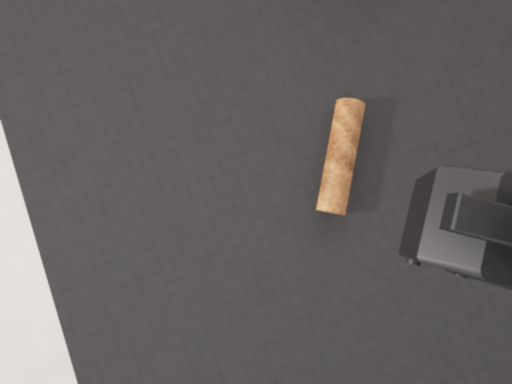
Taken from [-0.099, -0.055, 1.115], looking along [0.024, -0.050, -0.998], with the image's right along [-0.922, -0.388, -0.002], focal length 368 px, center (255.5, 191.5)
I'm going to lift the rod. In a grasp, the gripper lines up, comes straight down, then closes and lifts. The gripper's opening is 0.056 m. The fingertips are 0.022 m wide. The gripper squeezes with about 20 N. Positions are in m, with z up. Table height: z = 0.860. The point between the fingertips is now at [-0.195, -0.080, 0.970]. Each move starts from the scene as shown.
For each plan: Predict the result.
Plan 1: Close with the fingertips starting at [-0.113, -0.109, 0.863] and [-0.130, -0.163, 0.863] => It slips out as the fingers close.
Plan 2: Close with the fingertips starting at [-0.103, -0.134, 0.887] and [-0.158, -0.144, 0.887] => The fingers miss it, and close on air.
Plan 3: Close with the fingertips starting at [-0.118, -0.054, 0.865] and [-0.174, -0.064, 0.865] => The fingers miss it, and close on air.
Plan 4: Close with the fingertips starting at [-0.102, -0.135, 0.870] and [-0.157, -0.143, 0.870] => It's held firmly, and lifts cleanly.
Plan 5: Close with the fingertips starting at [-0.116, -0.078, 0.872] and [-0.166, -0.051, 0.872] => It slips out as the fingers close.
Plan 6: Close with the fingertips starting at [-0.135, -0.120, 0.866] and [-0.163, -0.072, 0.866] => A finger hits the rod on the way in.
